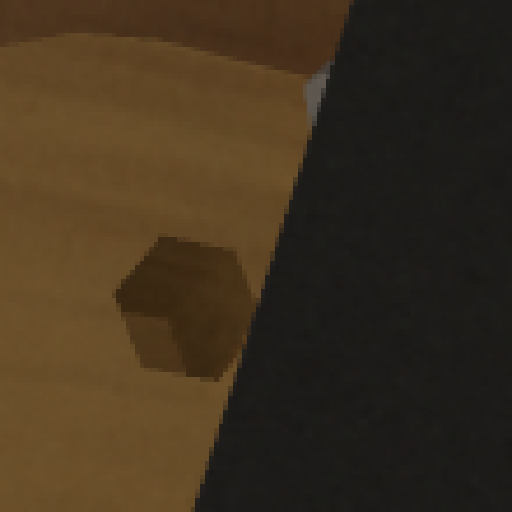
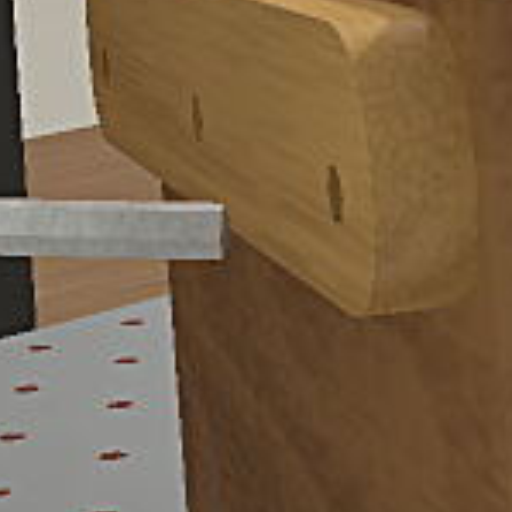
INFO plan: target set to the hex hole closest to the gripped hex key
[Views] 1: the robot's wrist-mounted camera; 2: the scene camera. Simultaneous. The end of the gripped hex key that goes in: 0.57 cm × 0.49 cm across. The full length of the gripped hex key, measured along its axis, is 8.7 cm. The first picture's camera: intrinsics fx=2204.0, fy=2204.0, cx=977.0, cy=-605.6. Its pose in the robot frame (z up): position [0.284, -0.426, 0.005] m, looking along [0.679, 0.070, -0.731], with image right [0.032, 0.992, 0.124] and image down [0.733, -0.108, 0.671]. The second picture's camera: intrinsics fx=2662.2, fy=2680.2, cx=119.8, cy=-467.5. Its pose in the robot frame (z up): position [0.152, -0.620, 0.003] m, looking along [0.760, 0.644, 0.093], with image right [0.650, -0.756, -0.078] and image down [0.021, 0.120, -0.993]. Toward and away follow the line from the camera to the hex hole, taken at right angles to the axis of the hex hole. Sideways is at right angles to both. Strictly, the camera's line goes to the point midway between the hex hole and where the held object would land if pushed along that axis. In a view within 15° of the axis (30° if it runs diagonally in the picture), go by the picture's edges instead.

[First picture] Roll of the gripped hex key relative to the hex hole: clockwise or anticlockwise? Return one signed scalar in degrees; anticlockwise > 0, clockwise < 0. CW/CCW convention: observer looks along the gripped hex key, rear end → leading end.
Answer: -7
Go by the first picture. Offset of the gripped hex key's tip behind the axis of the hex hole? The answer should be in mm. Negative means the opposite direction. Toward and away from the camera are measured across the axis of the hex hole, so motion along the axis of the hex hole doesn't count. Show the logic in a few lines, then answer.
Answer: The first picture: leading end at (349, 121), hex hole at (189, 307)
The second picture: leading end at (226, 231), hex hole at (334, 193)
Let g be the gap along the axis, d the offset away from the first picture's camera, and s the offset to the right in the first picture
s ≈ -0.7 mm
In the first picture it looks 8.5 mm out along the axis: 0.54 g + 0.84 d + 0.01 s = 8.5
In the second picture it looks 11.3 mm out along the axis: 0.97 g + 0.17 d + 0.17 s = 11.3
Solving: g = 11.3 mm, d = 2.9 mm
Final answer: +2.9
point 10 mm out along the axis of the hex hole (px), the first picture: (301, 195)
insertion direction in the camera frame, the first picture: [-0.61, 0.63, 0.48]
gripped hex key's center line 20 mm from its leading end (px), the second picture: (30, 227)
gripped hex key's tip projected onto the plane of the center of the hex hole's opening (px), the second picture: (334, 219)
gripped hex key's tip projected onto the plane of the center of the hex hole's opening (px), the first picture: (225, 248)
